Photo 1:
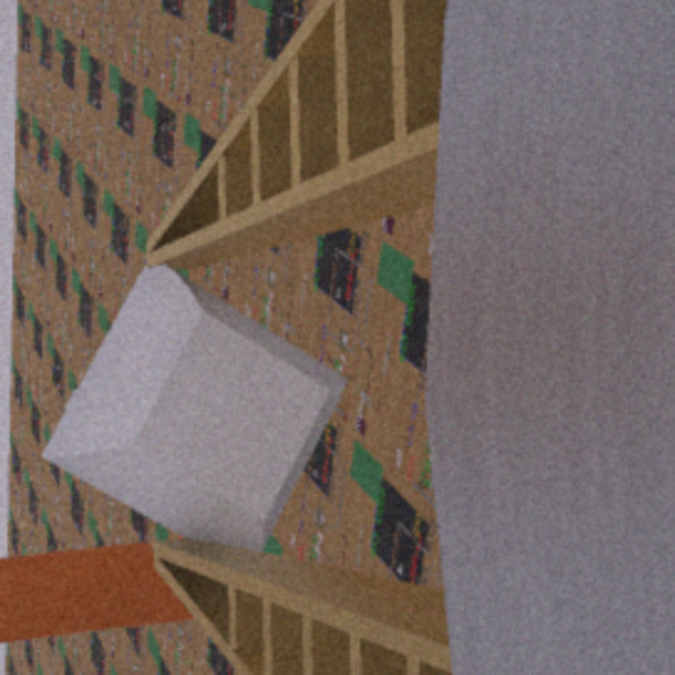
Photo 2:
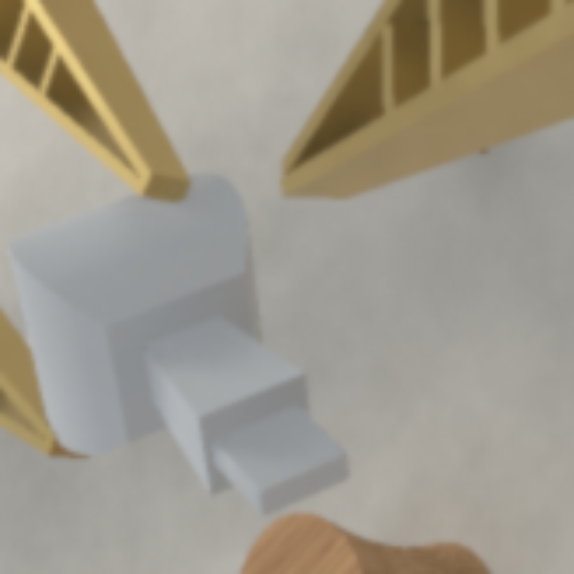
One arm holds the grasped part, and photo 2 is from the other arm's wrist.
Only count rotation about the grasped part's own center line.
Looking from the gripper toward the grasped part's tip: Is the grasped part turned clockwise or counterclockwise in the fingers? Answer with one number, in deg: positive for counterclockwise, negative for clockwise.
-31
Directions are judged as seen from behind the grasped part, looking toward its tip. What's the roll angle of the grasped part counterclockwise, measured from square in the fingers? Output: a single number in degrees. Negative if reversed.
-31
